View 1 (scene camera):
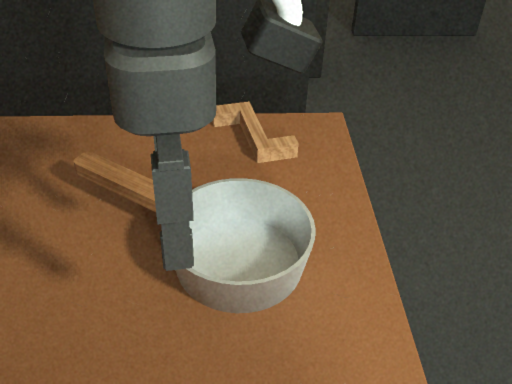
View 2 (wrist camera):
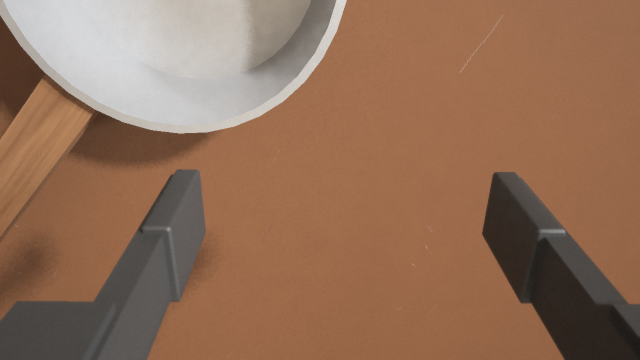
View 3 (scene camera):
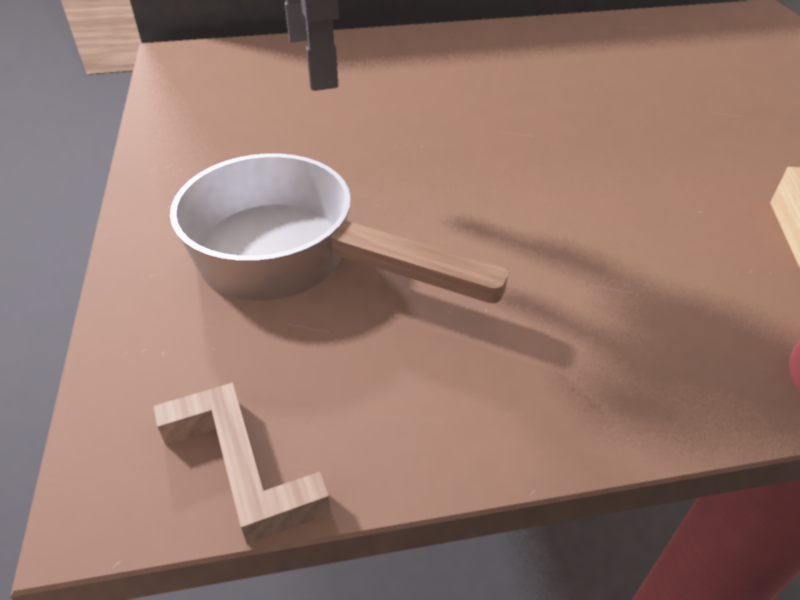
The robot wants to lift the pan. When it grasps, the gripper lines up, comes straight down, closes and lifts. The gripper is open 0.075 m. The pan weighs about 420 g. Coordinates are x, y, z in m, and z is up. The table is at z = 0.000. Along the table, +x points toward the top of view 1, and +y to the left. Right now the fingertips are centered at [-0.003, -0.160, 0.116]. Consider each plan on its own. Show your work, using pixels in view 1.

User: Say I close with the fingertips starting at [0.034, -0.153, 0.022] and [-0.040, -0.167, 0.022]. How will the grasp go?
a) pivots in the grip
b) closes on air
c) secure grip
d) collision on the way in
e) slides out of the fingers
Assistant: Open fingertips: [177, 271] and [185, 347]
Their height above the table: 0.022 m
Way in: a finger hits the pan at [169, 251].
Answer: d

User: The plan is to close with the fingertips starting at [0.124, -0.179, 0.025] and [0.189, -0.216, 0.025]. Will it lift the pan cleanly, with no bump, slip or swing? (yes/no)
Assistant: Open fingertips: [214, 198] and [253, 157]
Their height above the table: 0.025 m
Way in: a finger hits the pan at [213, 182].
Answer: no
